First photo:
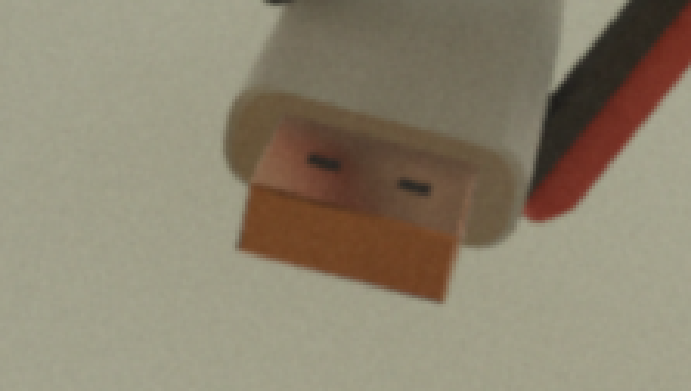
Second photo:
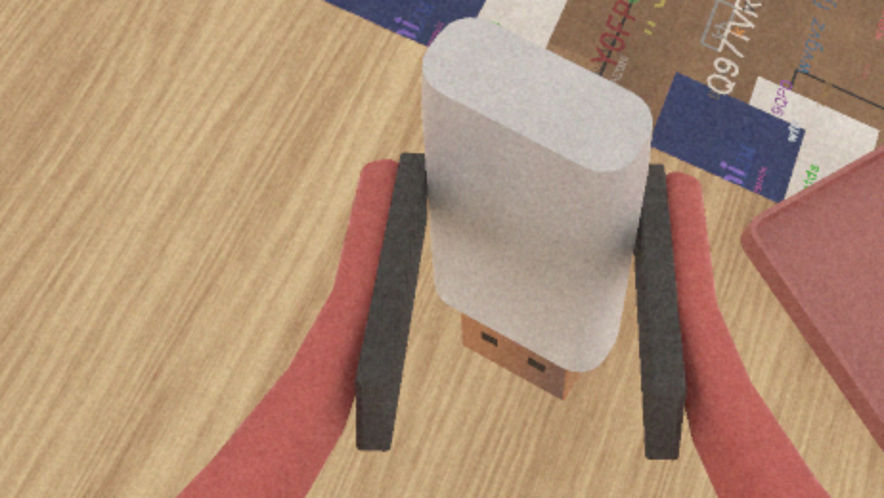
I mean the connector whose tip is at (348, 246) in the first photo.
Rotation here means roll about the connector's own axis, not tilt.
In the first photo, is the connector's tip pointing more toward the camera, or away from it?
Toward

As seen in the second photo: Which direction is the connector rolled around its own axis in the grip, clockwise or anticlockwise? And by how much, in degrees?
28° clockwise

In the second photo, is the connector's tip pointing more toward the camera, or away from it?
Away
